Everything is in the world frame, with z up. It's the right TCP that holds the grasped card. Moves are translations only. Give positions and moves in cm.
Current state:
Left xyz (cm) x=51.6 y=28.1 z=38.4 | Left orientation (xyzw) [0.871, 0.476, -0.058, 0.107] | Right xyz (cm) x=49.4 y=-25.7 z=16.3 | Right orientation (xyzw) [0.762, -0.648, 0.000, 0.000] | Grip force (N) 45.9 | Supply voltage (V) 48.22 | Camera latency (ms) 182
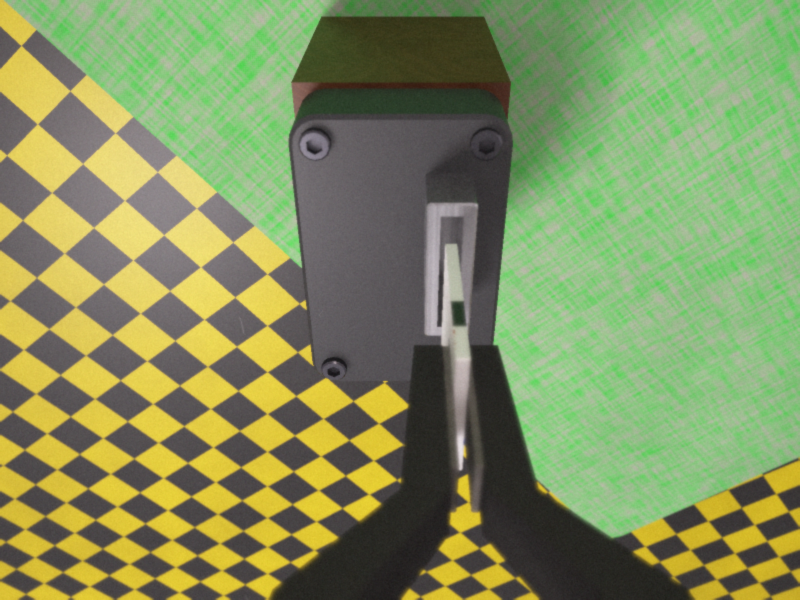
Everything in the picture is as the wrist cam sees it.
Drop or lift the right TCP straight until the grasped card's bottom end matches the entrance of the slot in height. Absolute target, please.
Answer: x=49.4 y=-25.7 z=15.6
